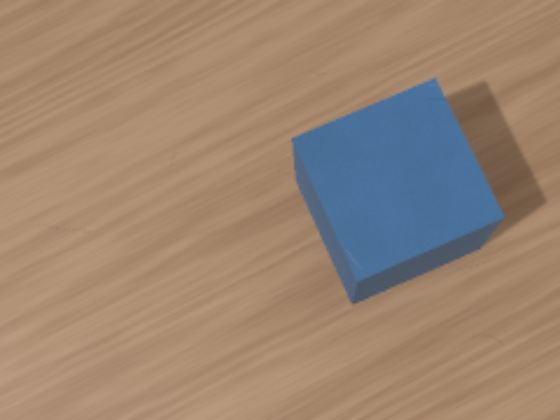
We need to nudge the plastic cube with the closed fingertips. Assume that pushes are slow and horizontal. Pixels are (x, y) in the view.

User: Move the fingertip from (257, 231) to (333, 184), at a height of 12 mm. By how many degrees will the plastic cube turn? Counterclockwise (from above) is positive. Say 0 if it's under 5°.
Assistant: -15
